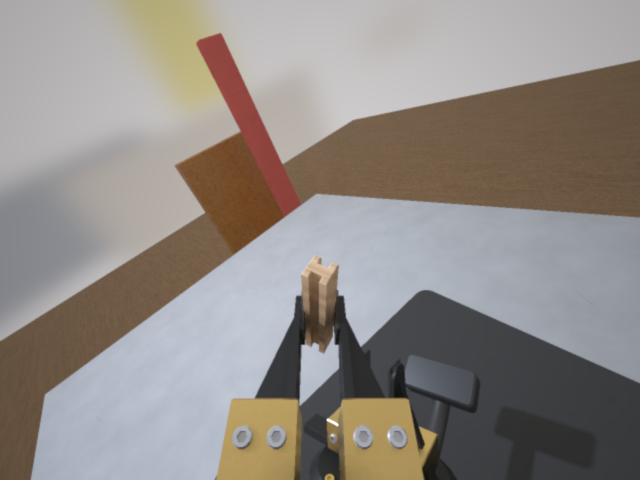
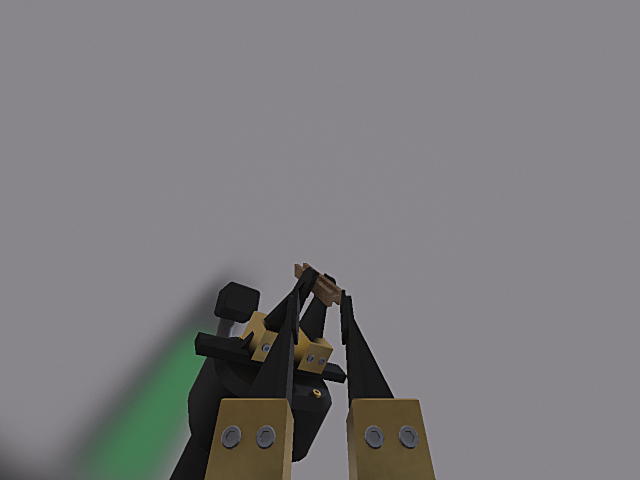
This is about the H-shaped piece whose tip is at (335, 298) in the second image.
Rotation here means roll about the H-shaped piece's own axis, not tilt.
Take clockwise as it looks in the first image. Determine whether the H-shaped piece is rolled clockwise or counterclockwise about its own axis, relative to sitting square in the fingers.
Clockwise
